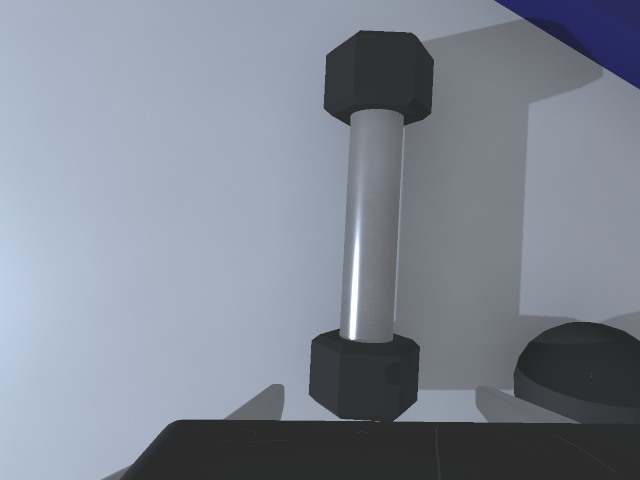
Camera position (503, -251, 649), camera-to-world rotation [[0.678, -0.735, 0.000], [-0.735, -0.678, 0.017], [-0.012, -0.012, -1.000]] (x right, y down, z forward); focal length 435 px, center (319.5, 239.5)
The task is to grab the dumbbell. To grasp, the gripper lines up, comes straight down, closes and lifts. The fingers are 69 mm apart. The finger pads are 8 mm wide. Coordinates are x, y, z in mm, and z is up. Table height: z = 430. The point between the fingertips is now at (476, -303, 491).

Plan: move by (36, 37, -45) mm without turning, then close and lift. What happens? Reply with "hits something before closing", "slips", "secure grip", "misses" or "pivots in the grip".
secure grip

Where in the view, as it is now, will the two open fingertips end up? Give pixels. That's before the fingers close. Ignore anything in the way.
(287, 251) and (435, 251)

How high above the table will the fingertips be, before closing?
16 mm

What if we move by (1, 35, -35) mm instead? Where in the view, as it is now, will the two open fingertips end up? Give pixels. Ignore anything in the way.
(236, 312) and (392, 313)

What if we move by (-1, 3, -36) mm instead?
(284, 363) and (440, 364)
